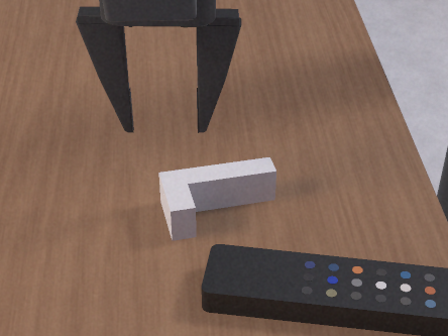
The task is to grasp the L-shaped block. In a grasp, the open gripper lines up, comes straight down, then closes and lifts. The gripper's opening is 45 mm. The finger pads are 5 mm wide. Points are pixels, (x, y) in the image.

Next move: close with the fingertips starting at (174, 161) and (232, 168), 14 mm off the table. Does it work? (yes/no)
no
